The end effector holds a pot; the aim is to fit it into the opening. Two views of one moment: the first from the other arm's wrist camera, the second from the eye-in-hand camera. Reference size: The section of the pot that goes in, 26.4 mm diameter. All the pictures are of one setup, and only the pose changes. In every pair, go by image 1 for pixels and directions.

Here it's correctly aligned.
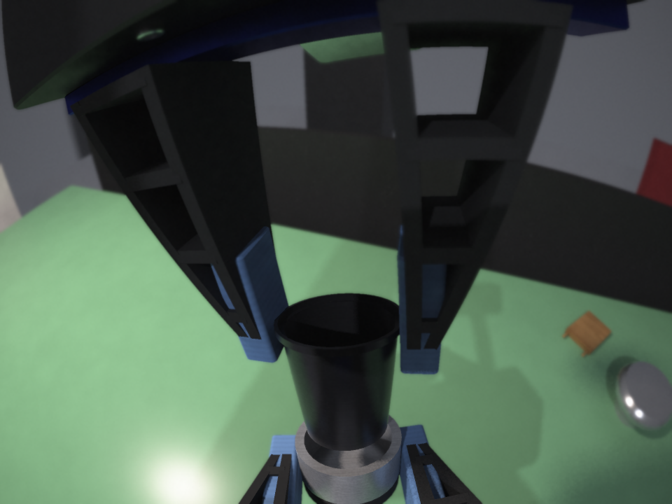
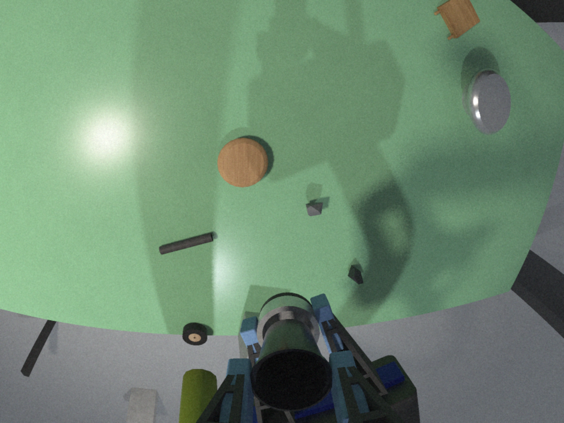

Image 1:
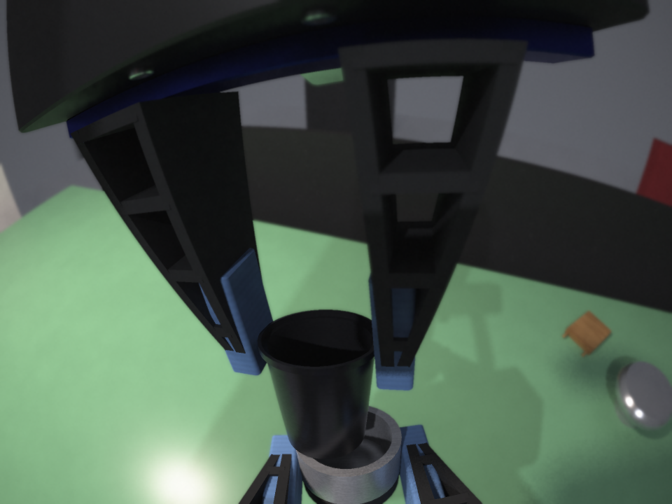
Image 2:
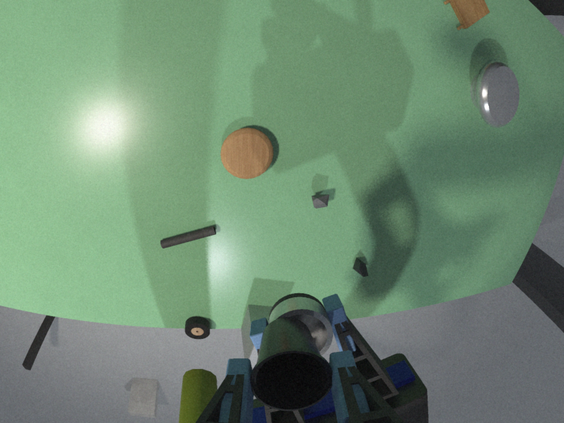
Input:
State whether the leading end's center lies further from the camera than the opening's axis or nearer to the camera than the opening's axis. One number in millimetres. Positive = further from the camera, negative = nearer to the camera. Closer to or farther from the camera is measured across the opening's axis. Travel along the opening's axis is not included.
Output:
3.1

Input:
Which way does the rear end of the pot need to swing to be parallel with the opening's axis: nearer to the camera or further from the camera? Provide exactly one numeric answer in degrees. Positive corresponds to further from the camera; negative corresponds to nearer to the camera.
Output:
1

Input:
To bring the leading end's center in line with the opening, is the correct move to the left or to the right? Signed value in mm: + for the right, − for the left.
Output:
7.1
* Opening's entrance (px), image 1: (348, 436)
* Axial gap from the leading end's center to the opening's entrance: 0.6 mm

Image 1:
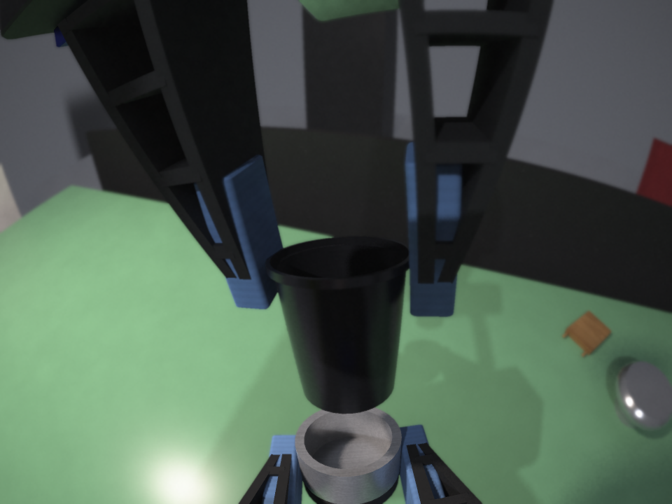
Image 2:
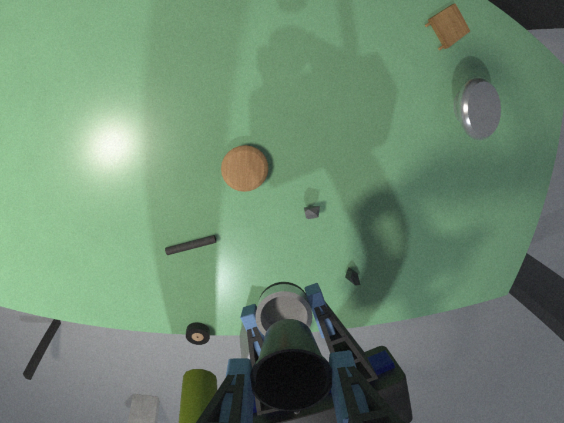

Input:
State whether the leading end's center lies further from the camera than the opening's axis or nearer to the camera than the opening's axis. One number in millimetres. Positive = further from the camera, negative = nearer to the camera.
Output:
-3.4

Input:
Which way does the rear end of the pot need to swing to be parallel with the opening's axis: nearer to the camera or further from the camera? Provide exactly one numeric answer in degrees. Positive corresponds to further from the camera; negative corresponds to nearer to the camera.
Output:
2

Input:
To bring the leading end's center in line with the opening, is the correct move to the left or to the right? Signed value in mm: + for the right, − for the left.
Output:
-1.3
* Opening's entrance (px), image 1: (348, 436)
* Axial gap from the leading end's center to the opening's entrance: 25.6 mm
